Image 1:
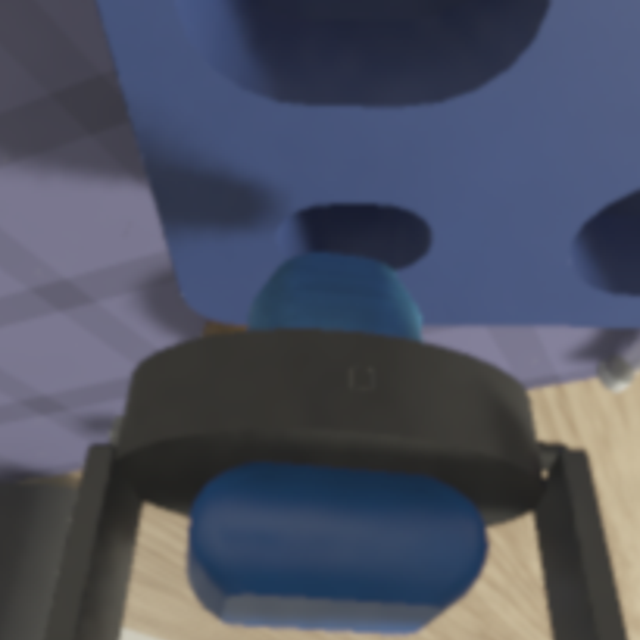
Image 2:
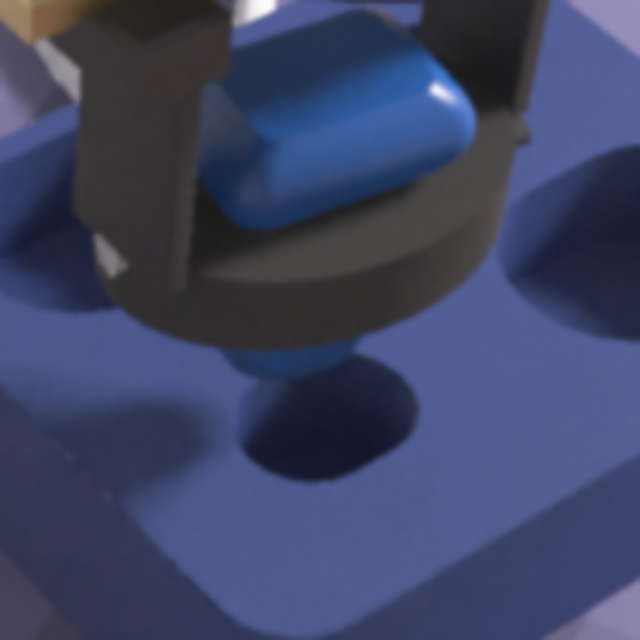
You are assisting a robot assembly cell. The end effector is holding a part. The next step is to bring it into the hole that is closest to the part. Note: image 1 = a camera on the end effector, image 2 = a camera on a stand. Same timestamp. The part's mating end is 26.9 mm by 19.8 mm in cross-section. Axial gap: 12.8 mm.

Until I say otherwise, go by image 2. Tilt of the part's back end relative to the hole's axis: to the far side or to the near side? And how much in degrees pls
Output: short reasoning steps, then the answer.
If it were straight, the part would be seen about 45° from end-on
It's seen about 44° from end-on
Its back end leans 45 - 44 = 1° to the near side, so its tip points to the far side
=> near side, 1 degree
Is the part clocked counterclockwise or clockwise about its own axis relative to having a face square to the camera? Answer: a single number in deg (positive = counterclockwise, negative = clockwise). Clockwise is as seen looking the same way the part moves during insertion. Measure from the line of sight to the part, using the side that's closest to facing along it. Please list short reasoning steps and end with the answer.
Across its tip, its midline runs from (225, 359) to (350, 314)
Square to the camera, that would run from (217, 328) to (360, 345)
So it's rolled about 35° counterclockwise
=> +35
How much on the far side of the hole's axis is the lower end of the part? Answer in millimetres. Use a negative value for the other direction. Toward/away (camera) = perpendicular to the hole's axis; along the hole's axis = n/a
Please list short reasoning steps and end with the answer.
Image 2: tip at (288, 336), hole at (325, 415)
Image 1: tip at (336, 281), hole at (354, 240)
Let g be the gap along the axis, d the offset away from image 2's camera, and s the offset to the right in image 2
s ≈ -6.7 mm
In image 2 it looks 10.1 mm out along the axis: 0.69 g + 0.73 d + 0.01 s = 10.1
In image 1 it looks 6.6 mm out along the axis: 0.81 g - 0.4 d + 0.44 s = 6.6
Solving: g = 12.7 mm, d = 1.9 mm
=> +1.9
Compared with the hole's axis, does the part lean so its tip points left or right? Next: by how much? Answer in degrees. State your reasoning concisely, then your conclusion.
Tip at (288, 336)
30 mm back along its center line: (307, 177)
If it were straight, that would be at (309, 176)
The difference has a component of 1.6 px left
At about 7.65 px/mm, that's 1.6 / 7.65 = 0.2 mm
Its back end leans asin(0.2 / 30) = 0° that way
=> 0 degrees
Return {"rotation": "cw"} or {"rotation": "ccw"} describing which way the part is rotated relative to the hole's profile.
{"rotation": "cw"}
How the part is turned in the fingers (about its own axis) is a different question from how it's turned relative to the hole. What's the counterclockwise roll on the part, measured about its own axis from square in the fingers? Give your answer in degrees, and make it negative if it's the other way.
-10
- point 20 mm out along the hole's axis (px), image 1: (355, 339)
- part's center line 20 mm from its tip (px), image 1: (333, 397)
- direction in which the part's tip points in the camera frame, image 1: [0.02, -0.76, 0.65]
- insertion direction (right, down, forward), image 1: [0.01, -0.75, 0.66]
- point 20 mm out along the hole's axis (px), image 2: (340, 316)
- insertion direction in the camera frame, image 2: [-0.03, 0.65, 0.76]
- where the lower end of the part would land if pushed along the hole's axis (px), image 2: (280, 399)
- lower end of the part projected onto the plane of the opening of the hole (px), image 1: (336, 219)
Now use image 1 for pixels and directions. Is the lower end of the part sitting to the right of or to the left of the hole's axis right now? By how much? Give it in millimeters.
left, 3.2 mm
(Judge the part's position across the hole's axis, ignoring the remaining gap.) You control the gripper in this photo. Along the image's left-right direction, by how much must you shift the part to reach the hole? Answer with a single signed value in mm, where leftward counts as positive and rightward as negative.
-3.2 mm
